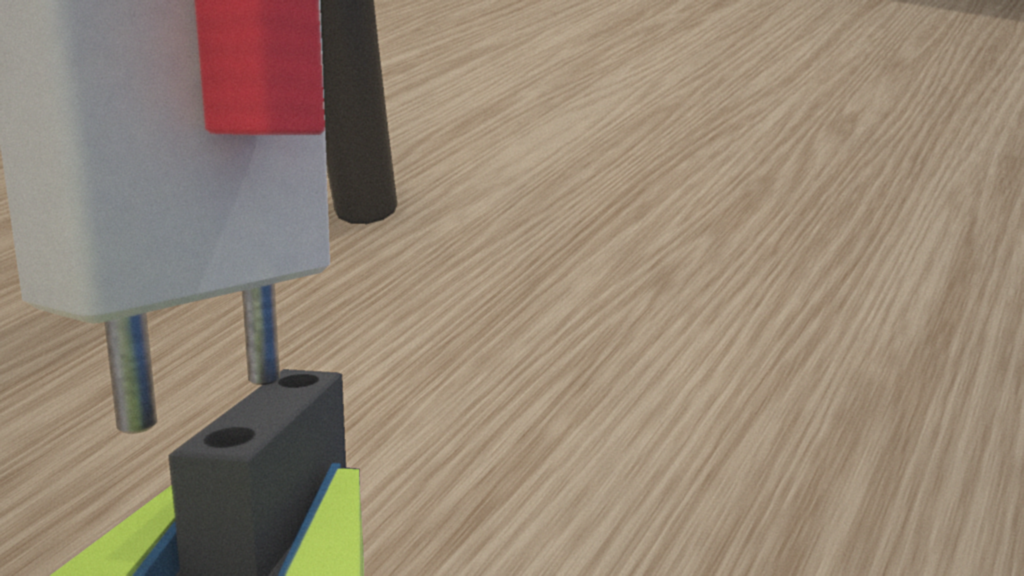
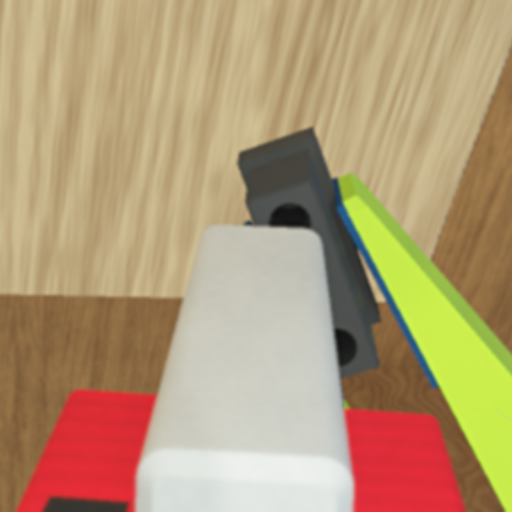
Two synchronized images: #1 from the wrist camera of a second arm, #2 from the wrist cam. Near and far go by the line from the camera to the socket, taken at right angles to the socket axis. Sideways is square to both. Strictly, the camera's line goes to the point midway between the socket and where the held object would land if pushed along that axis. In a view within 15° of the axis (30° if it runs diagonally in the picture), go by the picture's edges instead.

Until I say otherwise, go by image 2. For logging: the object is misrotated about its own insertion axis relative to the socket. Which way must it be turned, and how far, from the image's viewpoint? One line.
counterclockwise 23 degrees
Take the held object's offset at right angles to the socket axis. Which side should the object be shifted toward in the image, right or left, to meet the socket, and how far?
Right, 8 mm
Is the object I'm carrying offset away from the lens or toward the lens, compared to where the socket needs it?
It's offset away from the lens.
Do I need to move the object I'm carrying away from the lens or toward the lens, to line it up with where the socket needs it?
I need to move it toward the lens.
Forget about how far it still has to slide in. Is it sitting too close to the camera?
No
